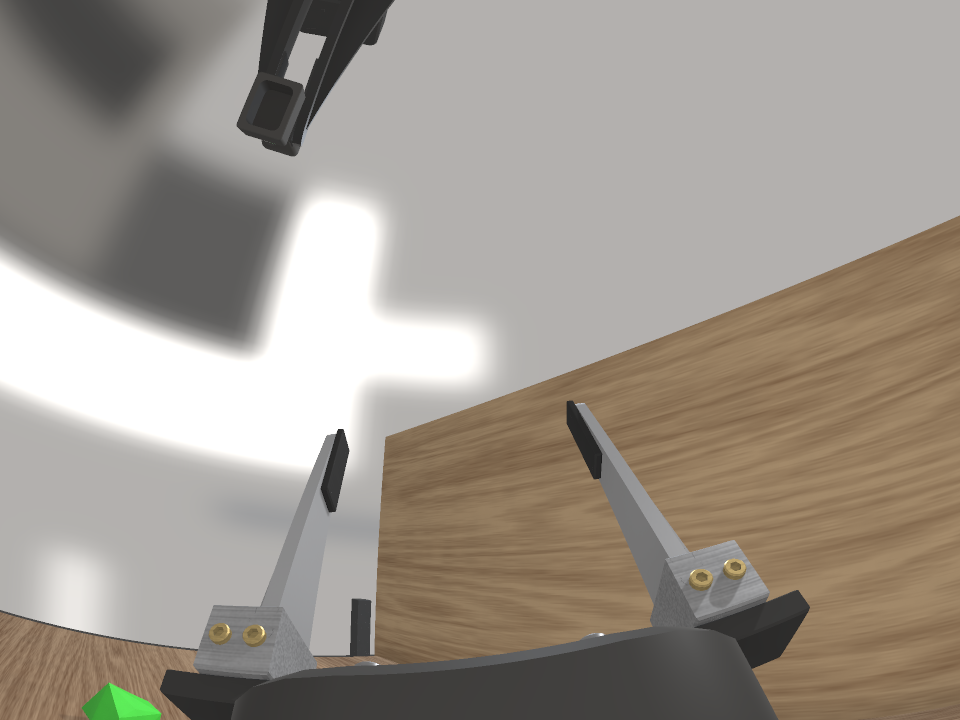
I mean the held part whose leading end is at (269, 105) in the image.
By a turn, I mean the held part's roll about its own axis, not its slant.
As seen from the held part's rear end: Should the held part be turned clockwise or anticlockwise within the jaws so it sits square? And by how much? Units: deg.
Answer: Clockwise, 5 degrees
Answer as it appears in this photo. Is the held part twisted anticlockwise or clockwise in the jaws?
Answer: Clockwise
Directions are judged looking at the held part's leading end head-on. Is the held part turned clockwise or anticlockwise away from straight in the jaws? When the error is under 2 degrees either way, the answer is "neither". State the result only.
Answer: Clockwise
